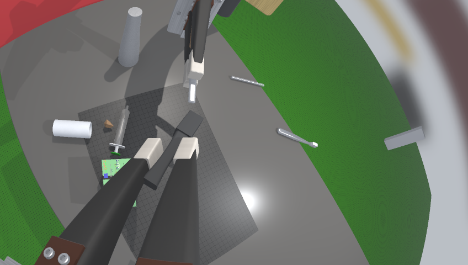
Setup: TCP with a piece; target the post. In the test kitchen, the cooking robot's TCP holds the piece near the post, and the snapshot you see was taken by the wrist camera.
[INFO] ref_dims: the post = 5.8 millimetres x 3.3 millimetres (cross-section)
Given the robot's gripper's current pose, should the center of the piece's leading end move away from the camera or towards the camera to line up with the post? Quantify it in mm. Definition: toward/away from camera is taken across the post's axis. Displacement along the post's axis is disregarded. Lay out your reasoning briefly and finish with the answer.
Leading end at (195, 117), post at (191, 102)
Gap along the axis ≈ 14.4 mm
Pushed straight on, it lands at (195, 101)
Its miss has a component of 1.7 px towards the camera
Scale that way ≈ 0.66 px/mm
Offset = 1.7 / 0.66 = 2.6 mm
So: Away, 2.6 mm
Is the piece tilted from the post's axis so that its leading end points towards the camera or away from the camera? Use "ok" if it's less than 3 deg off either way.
Away
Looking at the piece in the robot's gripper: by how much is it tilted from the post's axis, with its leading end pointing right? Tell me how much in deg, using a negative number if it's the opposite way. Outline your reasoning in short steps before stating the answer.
Leading end at (195, 117)
50 mm back along its center line: (161, 166)
If it were straight, that would be at (195, 185)
The difference has a component of 32.0 px left
At about 1.59 px/mm, that's 32.0 / 1.59 = 20.1 mm
Its rear end leans asin(20.1 / 50) = 24° that way, so its leading end points right
So: 24
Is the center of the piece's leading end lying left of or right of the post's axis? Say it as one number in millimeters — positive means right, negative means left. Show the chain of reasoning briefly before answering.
Leading end at (195, 117), post at (191, 102)
Gap along the axis ≈ 14.4 mm
Pushed straight on, it lands at (195, 101)
Its miss has a component of 3.8 px right
Scale that way ≈ 1.28 px/mm
Offset = 3.8 / 1.28 = 3.0 mm
So: 3.0
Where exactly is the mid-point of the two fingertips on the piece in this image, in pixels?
(172, 145)
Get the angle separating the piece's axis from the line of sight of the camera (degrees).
44 deg
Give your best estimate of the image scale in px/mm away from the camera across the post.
0.7
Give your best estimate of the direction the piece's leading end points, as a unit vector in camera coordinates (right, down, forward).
[0.28, -0.61, 0.74]
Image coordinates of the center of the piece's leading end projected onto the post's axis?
(191, 119)
